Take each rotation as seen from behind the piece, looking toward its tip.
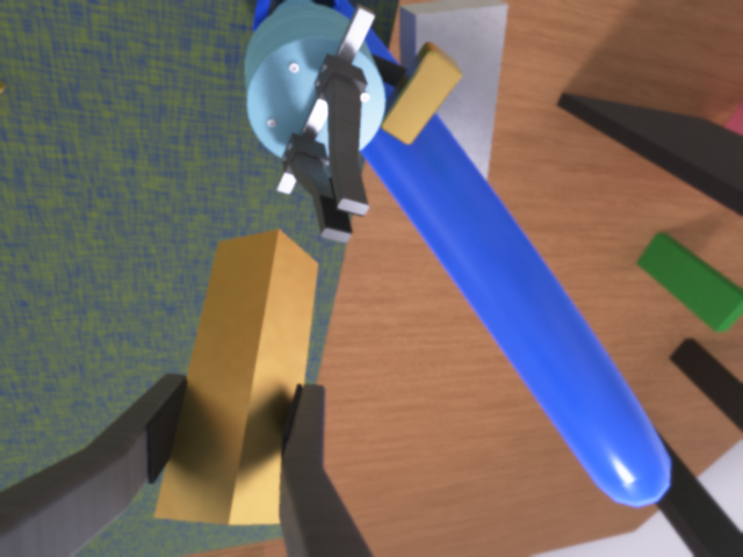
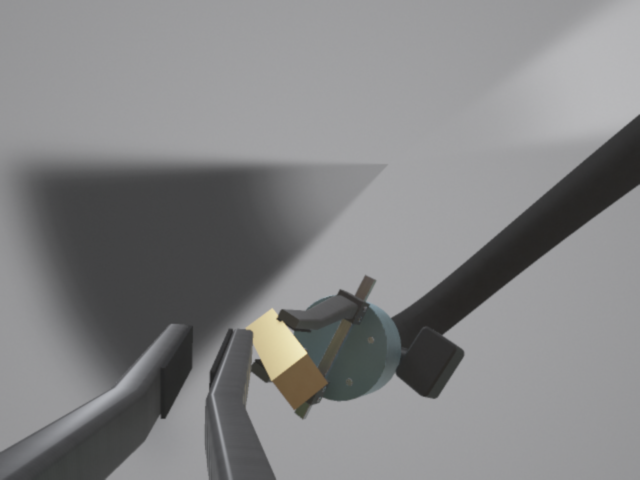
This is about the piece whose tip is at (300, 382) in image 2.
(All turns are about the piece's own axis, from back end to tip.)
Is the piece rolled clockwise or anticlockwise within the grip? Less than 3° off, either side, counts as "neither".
Anticlockwise
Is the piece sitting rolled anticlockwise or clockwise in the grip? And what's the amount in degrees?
Anticlockwise, 29°
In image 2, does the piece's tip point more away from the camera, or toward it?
Toward
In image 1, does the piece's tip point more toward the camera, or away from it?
Away
